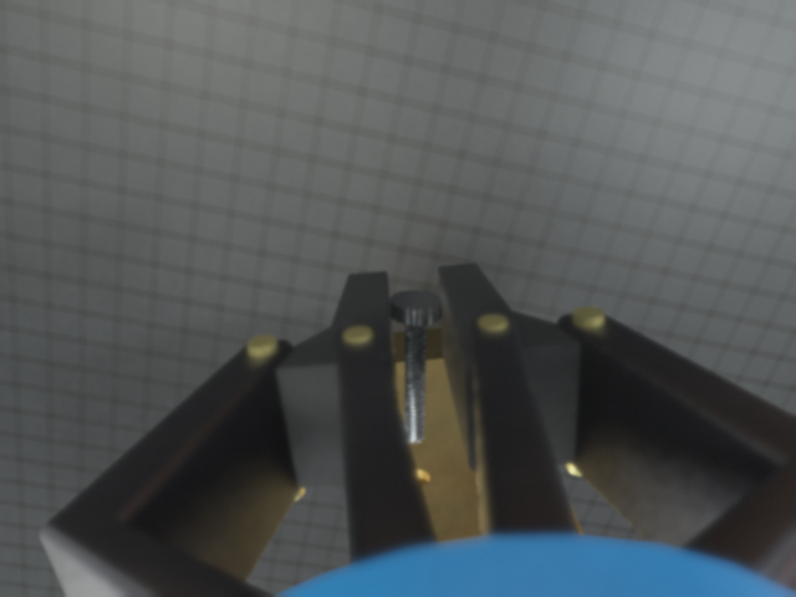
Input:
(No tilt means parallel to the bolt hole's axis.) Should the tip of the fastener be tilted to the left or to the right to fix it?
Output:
The tip should be tilted to the right.
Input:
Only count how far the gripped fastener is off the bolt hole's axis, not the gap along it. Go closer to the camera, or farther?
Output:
Closer.
